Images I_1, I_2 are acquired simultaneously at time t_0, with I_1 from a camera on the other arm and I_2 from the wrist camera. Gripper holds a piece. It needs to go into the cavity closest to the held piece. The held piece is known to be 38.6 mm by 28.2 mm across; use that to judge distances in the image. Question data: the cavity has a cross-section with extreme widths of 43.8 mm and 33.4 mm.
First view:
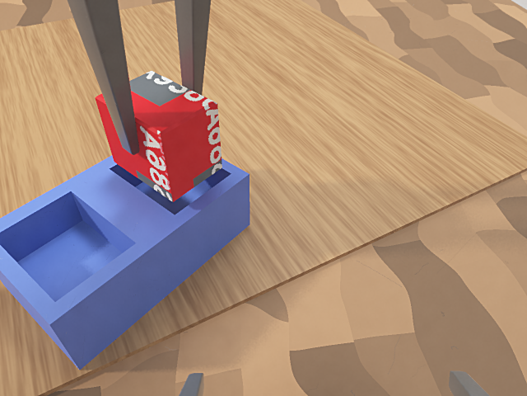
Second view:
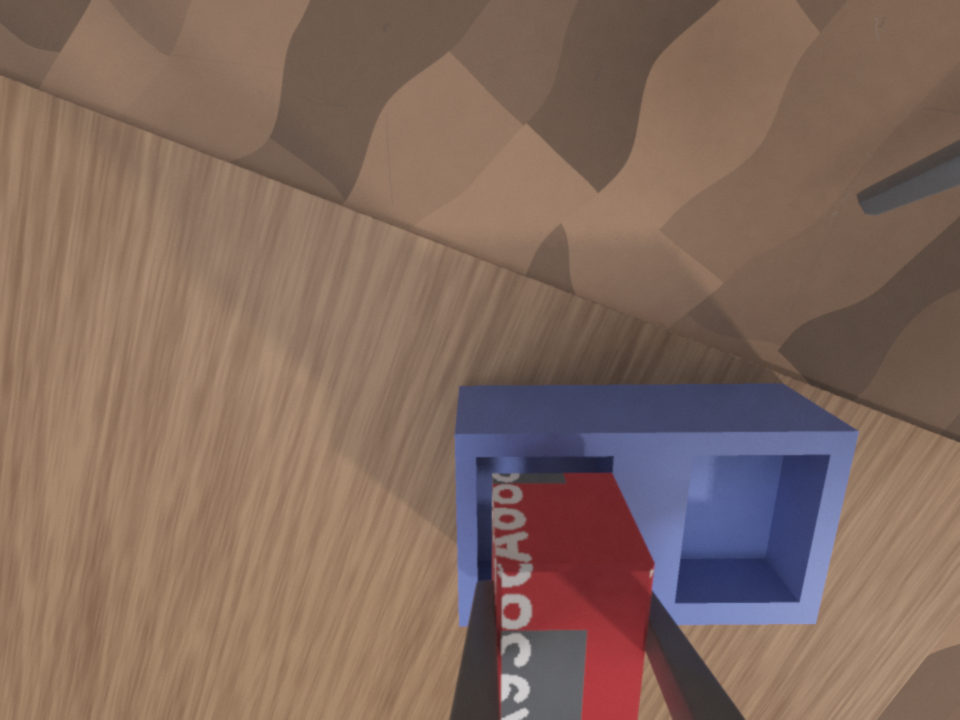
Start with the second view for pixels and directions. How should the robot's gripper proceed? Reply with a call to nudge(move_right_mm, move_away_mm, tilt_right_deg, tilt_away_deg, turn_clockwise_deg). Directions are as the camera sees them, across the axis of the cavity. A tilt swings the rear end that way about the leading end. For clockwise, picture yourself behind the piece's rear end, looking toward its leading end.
nudge(-1.3, 0.7, 0, 0, 0)
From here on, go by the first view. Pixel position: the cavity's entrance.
(170, 171)
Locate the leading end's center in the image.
(168, 166)
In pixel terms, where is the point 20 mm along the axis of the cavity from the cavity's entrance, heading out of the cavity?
(163, 134)
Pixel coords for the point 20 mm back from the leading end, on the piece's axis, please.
(161, 128)
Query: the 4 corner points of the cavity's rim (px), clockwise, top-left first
(109, 168), (166, 135), (231, 173), (174, 215)
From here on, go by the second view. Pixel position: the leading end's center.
(549, 540)
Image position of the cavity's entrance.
(542, 534)
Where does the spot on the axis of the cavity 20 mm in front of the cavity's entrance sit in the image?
(552, 589)
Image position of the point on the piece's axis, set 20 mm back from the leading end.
(560, 599)
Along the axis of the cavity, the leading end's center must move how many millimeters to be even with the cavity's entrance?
4 mm
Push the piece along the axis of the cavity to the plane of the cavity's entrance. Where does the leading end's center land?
(547, 530)
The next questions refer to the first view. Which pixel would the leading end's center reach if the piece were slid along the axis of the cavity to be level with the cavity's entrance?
(169, 173)
